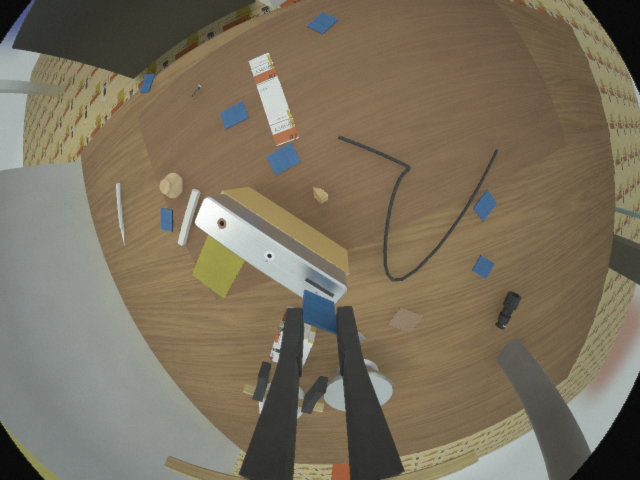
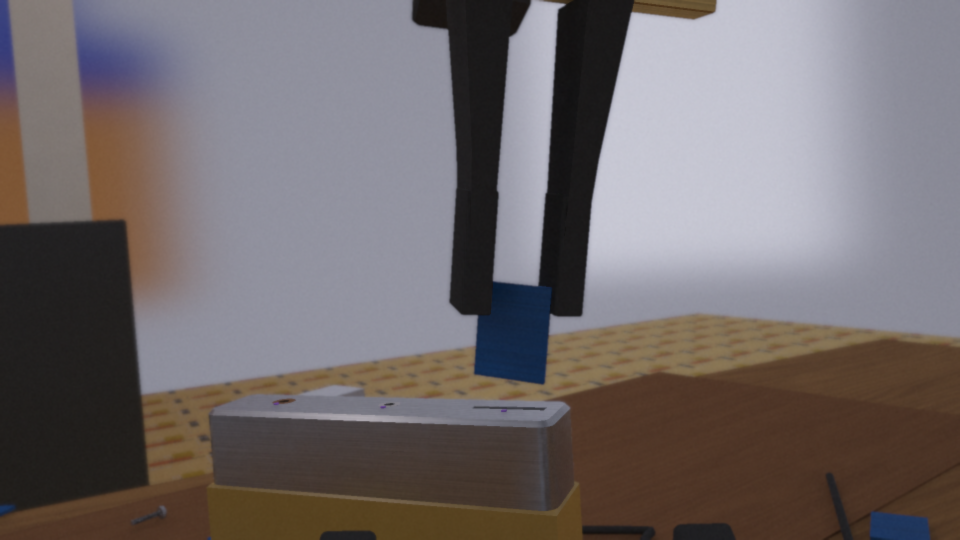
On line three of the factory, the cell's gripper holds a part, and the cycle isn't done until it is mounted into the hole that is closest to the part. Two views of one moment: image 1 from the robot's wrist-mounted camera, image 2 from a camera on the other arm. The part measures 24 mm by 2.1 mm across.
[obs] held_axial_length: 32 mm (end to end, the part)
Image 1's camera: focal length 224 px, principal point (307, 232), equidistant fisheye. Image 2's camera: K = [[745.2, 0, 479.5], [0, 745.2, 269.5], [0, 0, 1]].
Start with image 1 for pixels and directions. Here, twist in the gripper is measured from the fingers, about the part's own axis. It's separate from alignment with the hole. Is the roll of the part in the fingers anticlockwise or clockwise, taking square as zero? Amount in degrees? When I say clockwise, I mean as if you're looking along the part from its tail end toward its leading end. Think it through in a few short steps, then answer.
Across its leading end, its midline runs from (304, 290) to (333, 302)
Square in the fingers, that would run from (302, 297) to (335, 295)
So it's rolled about 31° clockwise
So: Clockwise, 31°

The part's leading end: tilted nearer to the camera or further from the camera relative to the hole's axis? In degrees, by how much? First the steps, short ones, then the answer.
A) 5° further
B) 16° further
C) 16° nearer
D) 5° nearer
Leading end at (319, 296)
30 mm back along its center line: (319, 325)
If it were straight, that would be at (314, 321)
The difference has a component of 3.6 px further from the camera
At about 1.29 px/mm, that's 3.6 / 1.29 = 2.8 mm
Its tail end leans asin(2.8 / 30) = 5° that way, so its leading end points nearer to the camera
So: D

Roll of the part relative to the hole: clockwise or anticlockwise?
Anticlockwise

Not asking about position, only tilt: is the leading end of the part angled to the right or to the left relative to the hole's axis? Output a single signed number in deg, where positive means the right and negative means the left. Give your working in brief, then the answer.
Leading end at (319, 296)
30 mm back along its center line: (319, 325)
If it were straight, that would be at (314, 321)
The difference has a component of 6.0 px to the right
At about 1.66 px/mm, that's 6.0 / 1.66 = 3.6 mm
Its tail end leans asin(3.6 / 30) = 7° that way, so its leading end points to the left
So: -7

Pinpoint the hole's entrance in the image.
(319, 288)

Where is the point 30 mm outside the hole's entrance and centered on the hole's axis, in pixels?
(315, 309)

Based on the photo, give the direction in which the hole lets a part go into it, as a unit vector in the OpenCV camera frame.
[0.14, -0.24, 0.96]

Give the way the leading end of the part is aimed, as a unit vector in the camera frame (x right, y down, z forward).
[0.03, -0.35, 0.94]

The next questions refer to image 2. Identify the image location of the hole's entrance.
(508, 407)

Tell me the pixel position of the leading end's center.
(509, 379)

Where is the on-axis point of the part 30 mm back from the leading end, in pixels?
(515, 289)

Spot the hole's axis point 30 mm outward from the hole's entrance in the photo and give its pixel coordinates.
(503, 318)

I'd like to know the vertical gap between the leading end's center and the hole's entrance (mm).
10.0 mm

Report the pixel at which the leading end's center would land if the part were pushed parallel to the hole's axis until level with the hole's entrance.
(510, 408)

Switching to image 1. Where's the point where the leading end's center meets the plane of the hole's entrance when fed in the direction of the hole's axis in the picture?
(320, 290)

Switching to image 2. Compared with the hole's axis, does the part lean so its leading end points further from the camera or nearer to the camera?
Further

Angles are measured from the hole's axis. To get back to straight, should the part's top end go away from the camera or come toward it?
Away
